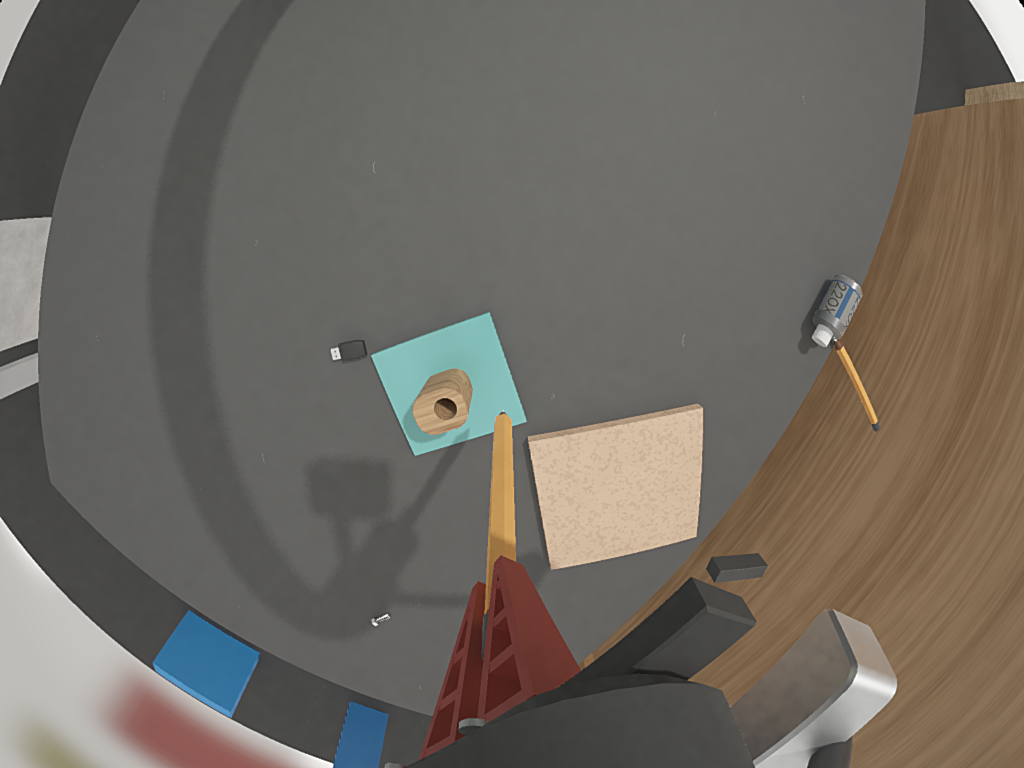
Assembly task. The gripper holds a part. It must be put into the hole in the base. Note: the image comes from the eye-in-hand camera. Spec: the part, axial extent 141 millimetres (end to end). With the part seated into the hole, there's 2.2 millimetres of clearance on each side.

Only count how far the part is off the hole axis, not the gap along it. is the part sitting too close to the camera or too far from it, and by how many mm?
too close to the camera, 10.5 mm
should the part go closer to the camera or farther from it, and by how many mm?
farther from the camera, 10.5 mm
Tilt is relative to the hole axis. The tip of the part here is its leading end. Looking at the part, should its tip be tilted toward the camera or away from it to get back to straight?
away
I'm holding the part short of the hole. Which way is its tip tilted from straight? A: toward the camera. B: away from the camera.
A
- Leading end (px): (503, 411)
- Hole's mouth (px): (445, 409)
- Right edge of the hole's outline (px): (457, 411)
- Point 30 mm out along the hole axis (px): (437, 430)
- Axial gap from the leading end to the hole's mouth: 14.6 mm
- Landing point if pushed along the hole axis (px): (502, 401)
